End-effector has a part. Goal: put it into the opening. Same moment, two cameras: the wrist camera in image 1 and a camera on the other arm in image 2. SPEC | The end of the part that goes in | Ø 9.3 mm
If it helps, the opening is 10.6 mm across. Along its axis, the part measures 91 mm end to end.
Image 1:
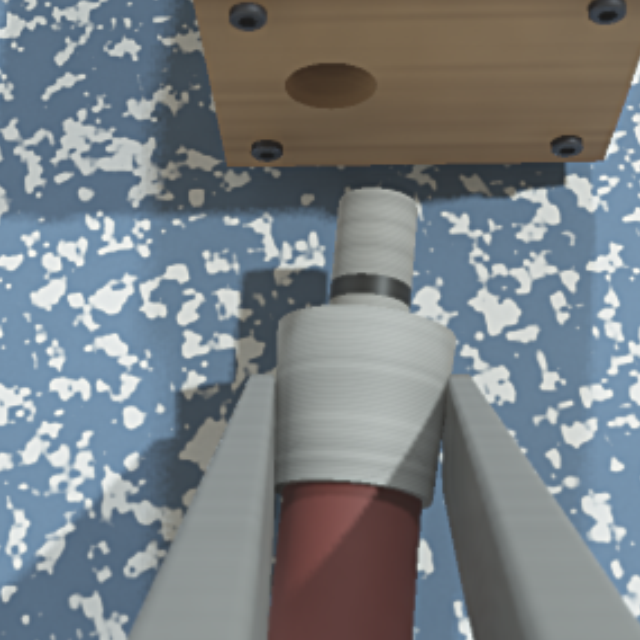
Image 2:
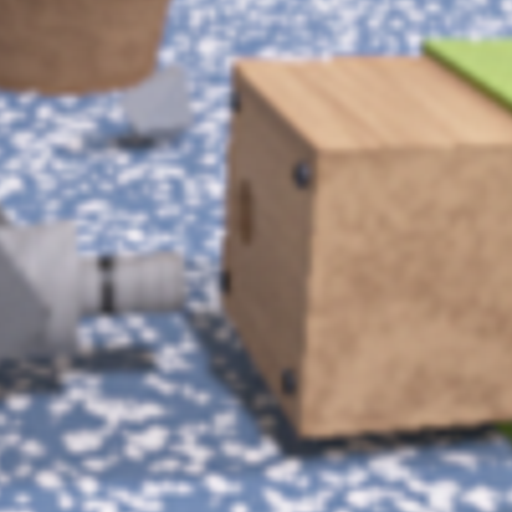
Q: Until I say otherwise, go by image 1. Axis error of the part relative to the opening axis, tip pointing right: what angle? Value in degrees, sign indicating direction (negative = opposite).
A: +6

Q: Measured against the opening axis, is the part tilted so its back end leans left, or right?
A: Left

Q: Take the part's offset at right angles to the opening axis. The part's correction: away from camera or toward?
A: Toward the camera.

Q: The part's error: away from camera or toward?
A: Away from the camera.

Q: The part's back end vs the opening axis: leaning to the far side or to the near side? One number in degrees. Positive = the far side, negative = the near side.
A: +2

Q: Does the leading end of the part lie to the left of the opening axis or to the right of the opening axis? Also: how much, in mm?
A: Right, 5.4 mm
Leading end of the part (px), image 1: (378, 203)
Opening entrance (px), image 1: (330, 86)
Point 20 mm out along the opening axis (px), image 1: (331, 246)
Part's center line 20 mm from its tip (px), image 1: (363, 367)
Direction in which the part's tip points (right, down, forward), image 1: [0.10, -0.93, 0.36]
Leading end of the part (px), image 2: (182, 281)
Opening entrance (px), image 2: (245, 212)
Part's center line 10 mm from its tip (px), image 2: (116, 285)
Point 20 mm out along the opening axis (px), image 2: (119, 218)
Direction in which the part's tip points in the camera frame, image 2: [0.98, -0.01, 0.19]
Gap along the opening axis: 10.9 mm
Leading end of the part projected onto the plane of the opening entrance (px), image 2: (251, 277)
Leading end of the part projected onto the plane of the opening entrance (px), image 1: (376, 121)

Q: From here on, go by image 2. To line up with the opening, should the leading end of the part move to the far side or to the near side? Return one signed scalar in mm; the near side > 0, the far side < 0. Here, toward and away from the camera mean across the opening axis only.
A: -1.9

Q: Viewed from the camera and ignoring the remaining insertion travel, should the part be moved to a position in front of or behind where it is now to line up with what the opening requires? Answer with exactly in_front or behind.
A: behind
